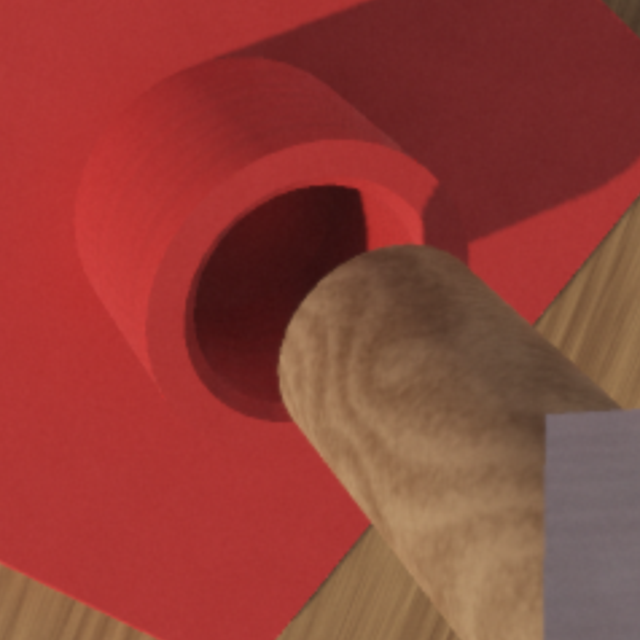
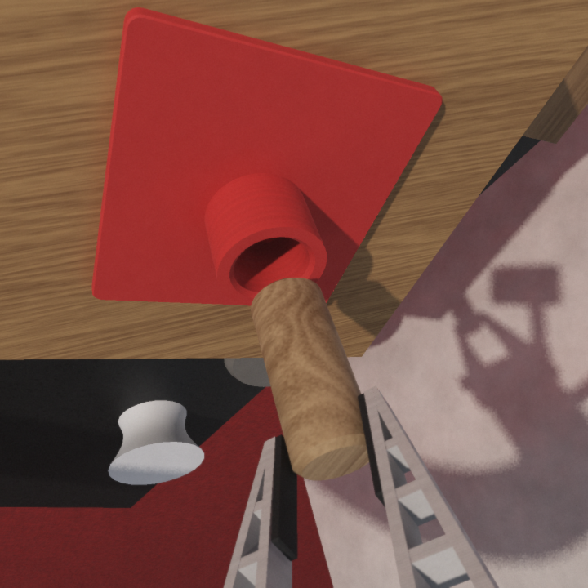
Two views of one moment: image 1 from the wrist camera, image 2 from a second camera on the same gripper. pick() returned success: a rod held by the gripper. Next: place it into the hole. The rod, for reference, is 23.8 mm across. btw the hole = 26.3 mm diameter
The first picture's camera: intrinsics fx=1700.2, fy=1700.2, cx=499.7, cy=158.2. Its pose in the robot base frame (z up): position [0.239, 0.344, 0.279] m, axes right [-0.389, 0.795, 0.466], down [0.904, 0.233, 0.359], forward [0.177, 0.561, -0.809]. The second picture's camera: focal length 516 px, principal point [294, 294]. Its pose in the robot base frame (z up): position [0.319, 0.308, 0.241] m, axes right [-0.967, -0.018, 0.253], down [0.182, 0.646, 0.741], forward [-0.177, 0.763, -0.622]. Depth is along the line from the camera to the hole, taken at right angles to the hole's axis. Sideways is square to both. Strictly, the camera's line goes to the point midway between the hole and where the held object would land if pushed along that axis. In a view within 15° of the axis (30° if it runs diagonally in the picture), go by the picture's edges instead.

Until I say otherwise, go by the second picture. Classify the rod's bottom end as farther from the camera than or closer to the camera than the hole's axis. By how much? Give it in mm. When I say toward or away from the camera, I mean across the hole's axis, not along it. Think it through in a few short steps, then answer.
The second picture: leading end at [285, 298], hole at [273, 269]
The first picture: leading end at [379, 340], hole at [314, 302]
Let g be the gap along the axis, d the offset away from the second picture's camera, and s the offset to the right in the second picture
s ≈ 0.9 mm
In the second picture it looks 10.1 mm out along the axis: 0.75 g + 0.67 d = 10.1
In the first picture it looks 2.3 mm across the axis (right is positive): 0.67 d + 0.74 s = 2.3
Solving: g = 11.3 mm, d = 2.4 mm
So: farther, 2.4 mm
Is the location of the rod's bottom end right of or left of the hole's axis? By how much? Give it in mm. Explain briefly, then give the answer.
Leading end at [285, 298], hole at [273, 269]
Gap along the axis ≈ 11.3 mm
Pushed straight in, it lands at [277, 273]
Its miss has a component of 2.7 px right
Scale that way ≈ 2.96 px/mm
Offset = 2.7 / 2.96 = 0.9 mm
So: right, 0.9 mm
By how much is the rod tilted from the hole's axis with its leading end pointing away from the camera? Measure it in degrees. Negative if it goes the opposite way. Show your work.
Leading end at [285, 298]
50 mm back along its center line: [330, 439]
If it were straight, that would be at [330, 439]
The difference has a component of 0.0 px farther from the camera
At about 1.49 px/mm, that's 0.0 / 1.49 = 0.0 mm
Its rear end leans asin(0.0 / 50) = 0° that way
So: 0
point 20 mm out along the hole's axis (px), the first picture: [391, 388]
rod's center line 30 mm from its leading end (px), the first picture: [515, 489]
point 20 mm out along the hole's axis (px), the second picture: [287, 315]
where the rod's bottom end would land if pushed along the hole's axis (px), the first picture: [336, 294]
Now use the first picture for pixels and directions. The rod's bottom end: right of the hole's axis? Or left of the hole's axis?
right
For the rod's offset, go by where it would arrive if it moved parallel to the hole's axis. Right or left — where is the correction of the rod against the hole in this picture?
Left
